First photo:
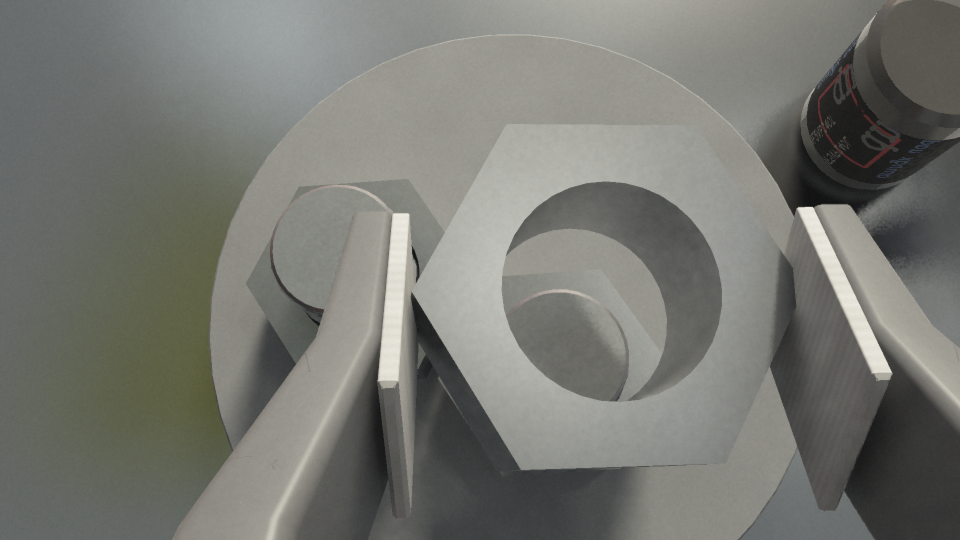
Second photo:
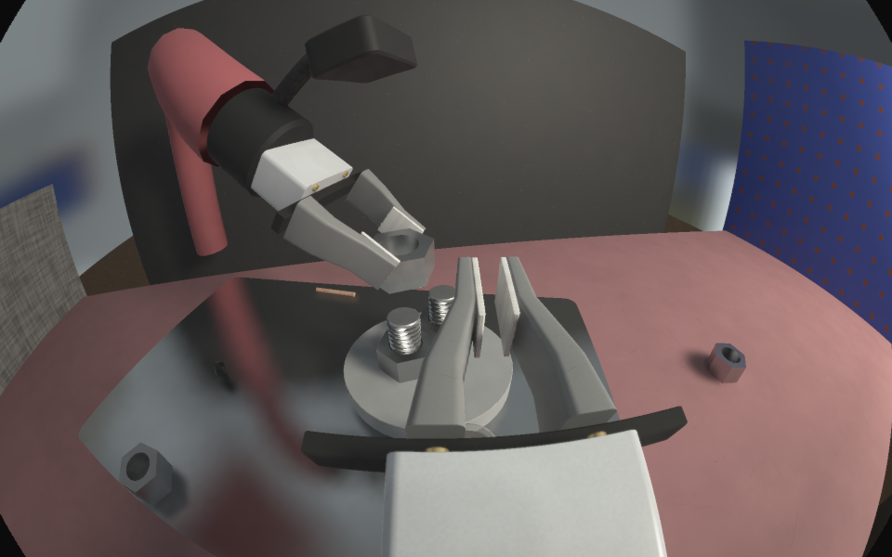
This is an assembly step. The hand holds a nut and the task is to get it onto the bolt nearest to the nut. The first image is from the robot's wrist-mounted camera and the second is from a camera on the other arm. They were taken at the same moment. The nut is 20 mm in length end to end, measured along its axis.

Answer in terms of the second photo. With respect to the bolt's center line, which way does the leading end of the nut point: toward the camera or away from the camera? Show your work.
If it were straight, the nut would be seen about 63° from end-on
It's seen about 56° from end-on
Its rear end leans 63 - 56 = 7° toward the camera, so its leading end points away from the camera
=> Away
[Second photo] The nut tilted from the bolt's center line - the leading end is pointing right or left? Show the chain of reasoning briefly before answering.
Leading end at (401, 272)
20 mm back along its center line: (398, 245)
If it were straight, that would be at (399, 243)
The difference has a component of 1.2 px left
At about 1.66 px/mm, that's 1.2 / 1.66 = 0.7 mm
Its rear end leans asin(0.7 / 20) = 2° that way, so its leading end points right
=> Right
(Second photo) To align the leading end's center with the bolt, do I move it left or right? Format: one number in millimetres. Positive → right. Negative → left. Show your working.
Leading end at (401, 272), bolt at (403, 316)
Gap along the axis ≈ 33.7 mm
Pushed straight on, it lands at (404, 316)
Its miss has a component of 1.4 px right
Scale that way ≈ 1.45 px/mm
Offset = 1.4 / 1.45 = 1.0 mm
=> -1.0
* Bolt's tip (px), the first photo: (560, 356)
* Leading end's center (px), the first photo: (575, 319)
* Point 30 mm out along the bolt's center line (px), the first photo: (573, 331)
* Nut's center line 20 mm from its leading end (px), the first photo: (612, 289)
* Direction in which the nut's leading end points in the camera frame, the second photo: [0.01, 0.81, 0.59]
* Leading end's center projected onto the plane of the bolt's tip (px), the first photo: (559, 350)
